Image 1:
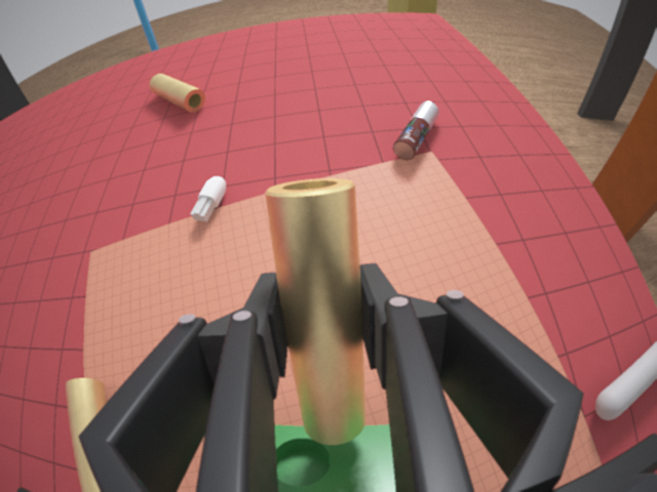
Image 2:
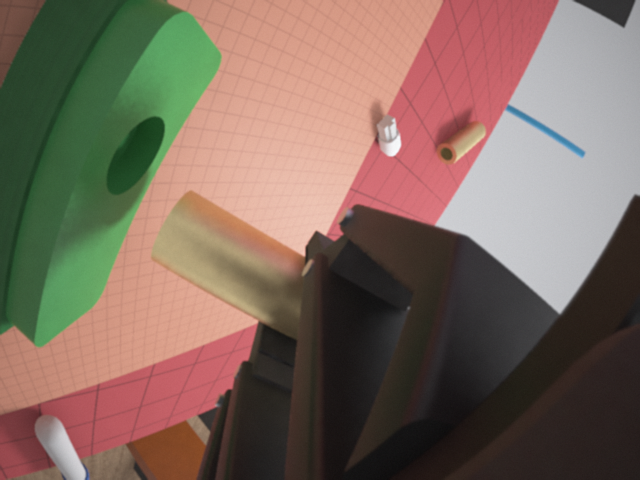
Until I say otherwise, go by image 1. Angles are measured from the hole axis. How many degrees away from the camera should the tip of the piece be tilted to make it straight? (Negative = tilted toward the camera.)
3.4°
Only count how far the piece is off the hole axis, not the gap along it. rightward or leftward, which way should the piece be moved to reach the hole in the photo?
leftward
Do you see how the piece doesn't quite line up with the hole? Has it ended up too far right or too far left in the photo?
It's ended up too far right.
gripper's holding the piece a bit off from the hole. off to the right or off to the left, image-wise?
to the right
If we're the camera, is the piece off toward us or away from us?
away from us
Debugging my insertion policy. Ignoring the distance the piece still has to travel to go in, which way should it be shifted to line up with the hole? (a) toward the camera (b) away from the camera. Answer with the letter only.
a
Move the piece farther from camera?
No
